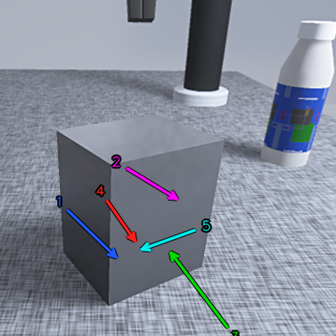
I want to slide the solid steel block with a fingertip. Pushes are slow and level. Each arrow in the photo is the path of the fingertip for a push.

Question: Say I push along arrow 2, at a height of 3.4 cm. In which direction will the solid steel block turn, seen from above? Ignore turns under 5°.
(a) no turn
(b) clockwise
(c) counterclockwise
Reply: b

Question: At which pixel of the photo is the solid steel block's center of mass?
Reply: [134, 203]

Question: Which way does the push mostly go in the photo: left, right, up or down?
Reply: right
